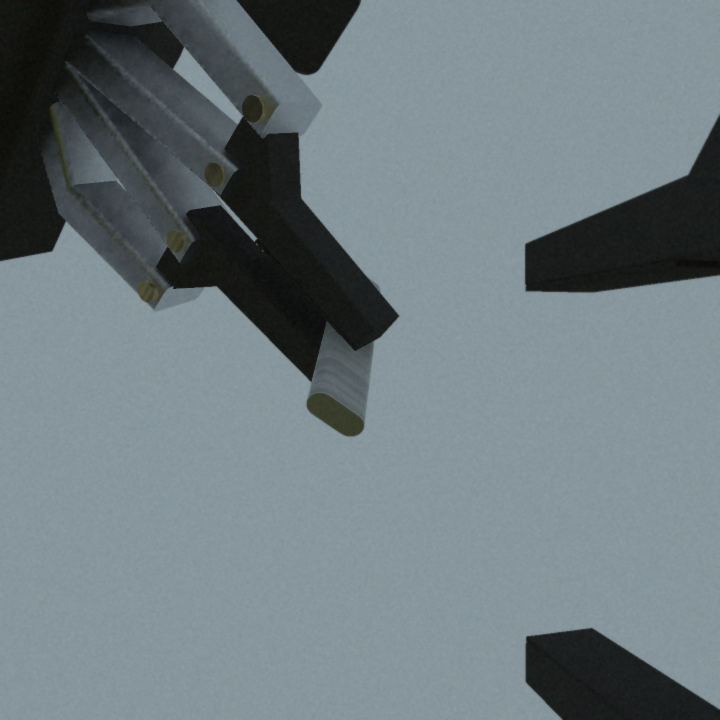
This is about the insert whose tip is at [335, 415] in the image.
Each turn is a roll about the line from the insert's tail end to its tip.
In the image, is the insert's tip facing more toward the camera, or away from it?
Toward
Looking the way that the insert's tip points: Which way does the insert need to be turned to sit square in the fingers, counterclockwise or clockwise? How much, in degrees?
Clockwise, 4°
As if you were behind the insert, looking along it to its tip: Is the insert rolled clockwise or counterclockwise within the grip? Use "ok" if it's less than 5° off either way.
ok
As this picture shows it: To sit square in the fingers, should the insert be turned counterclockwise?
Yes
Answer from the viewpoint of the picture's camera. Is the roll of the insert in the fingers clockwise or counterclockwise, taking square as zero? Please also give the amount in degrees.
Clockwise, 4°
